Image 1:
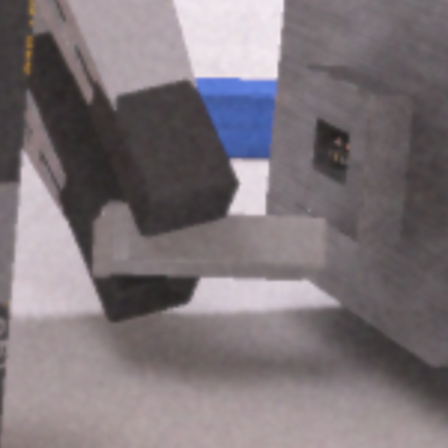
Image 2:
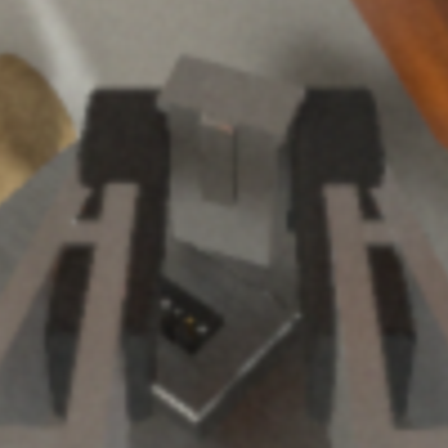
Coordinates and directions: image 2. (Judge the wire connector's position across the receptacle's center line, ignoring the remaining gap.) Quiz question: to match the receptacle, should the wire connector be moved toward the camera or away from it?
Toward it
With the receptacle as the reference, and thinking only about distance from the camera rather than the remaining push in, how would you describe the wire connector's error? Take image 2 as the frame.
Further from the camera than the target
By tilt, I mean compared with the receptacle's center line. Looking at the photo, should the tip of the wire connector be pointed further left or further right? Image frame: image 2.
It should be pointed further right.
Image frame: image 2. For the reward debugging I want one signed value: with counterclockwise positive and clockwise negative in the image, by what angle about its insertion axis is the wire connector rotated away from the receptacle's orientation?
20°
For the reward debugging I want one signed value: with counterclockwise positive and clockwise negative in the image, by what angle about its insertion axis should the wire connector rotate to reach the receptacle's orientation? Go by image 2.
-20°
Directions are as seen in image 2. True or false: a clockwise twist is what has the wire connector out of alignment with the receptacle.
False
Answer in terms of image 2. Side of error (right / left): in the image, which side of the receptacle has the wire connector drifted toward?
Right
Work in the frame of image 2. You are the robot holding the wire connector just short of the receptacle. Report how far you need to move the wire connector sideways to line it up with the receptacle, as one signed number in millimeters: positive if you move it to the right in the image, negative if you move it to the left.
-8.7 mm
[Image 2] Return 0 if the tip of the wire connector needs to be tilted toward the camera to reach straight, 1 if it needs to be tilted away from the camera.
0
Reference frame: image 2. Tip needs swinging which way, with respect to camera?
Toward the camera.
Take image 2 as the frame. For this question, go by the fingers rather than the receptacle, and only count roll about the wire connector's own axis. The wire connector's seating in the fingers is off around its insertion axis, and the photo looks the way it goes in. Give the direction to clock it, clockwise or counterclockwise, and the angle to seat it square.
counterclockwise, 20°
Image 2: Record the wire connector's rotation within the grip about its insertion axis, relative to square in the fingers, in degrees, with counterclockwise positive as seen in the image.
-20°
